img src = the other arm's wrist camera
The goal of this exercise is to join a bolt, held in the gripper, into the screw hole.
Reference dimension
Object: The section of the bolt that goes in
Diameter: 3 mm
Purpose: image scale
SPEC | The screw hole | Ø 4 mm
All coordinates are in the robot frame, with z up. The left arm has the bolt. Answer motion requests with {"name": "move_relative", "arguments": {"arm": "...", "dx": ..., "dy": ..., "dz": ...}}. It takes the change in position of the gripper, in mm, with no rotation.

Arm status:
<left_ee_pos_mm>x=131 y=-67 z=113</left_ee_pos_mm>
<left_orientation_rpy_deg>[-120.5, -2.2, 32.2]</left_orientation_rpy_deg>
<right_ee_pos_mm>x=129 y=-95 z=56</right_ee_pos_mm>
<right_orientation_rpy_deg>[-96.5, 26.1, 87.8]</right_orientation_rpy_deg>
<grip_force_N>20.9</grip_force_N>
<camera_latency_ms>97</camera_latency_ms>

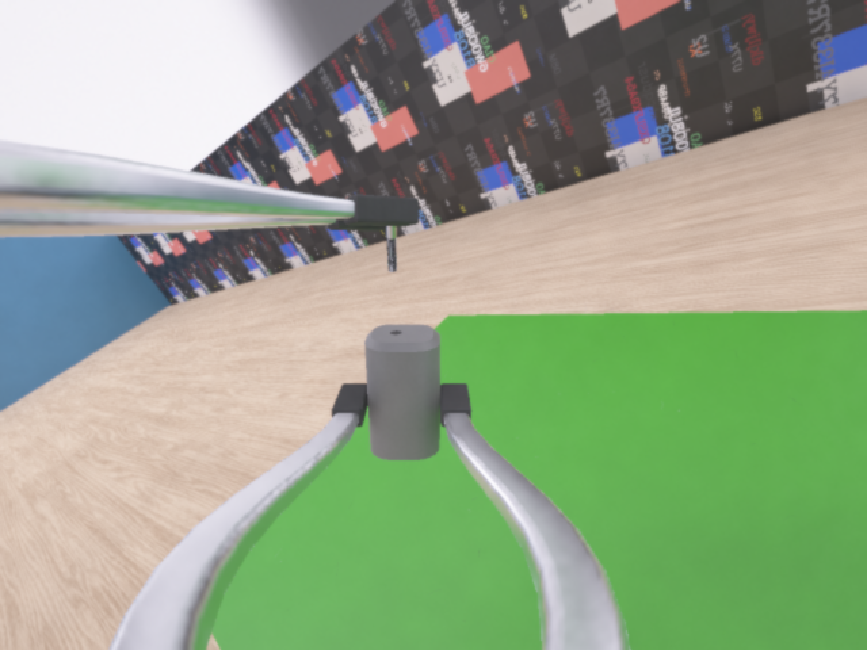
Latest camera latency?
97 ms

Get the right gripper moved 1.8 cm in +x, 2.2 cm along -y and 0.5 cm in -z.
{"name": "move_relative", "arguments": {"arm": "right", "dx": 18, "dy": -22, "dz": -5}}
